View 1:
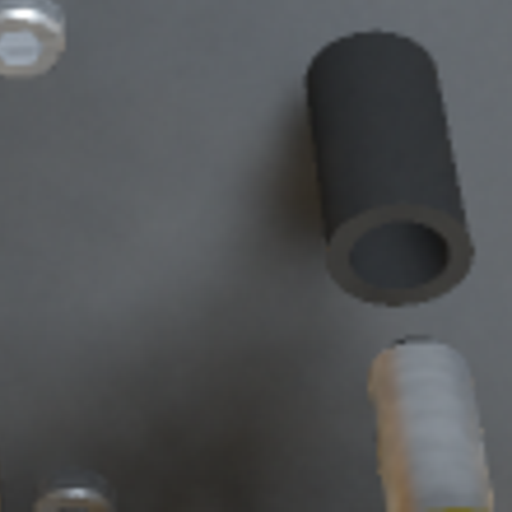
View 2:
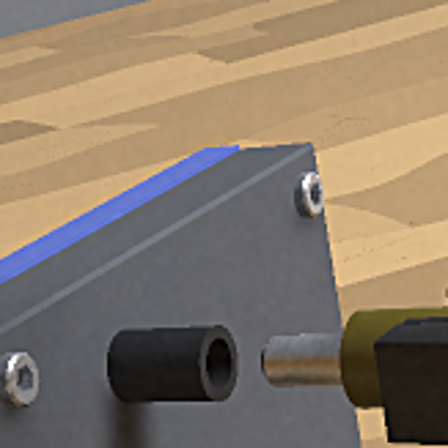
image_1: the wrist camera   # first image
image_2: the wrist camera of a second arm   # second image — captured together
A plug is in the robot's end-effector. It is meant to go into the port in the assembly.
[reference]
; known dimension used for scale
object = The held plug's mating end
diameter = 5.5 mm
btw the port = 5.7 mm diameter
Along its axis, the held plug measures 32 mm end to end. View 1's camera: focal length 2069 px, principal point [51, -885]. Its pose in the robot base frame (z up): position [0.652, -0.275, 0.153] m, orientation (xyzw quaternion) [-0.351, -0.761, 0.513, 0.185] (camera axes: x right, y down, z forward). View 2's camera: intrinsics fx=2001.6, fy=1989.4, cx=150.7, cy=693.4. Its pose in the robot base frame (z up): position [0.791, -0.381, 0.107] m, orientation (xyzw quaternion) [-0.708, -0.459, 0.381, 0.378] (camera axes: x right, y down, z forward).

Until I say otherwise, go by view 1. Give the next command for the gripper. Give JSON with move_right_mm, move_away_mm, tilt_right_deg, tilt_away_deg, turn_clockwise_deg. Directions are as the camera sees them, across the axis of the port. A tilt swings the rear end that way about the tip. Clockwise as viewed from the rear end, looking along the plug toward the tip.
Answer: {"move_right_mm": 0.0, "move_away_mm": 0.1, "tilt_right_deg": 0, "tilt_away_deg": 0, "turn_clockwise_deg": 0}
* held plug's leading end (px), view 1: [416, 360]
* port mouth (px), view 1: [399, 255]
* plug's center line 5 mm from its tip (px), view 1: [430, 453]
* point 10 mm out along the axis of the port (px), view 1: [427, 428]
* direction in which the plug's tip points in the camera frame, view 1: [0.01, -0.41, 0.91]
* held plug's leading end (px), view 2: [269, 362]
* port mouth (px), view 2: [218, 363]
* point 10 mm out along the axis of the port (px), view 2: [299, 361]
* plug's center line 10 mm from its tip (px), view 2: [353, 359]
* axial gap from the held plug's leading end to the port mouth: 6 mm
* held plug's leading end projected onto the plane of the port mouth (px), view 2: [218, 363]
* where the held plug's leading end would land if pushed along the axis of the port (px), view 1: [399, 254]
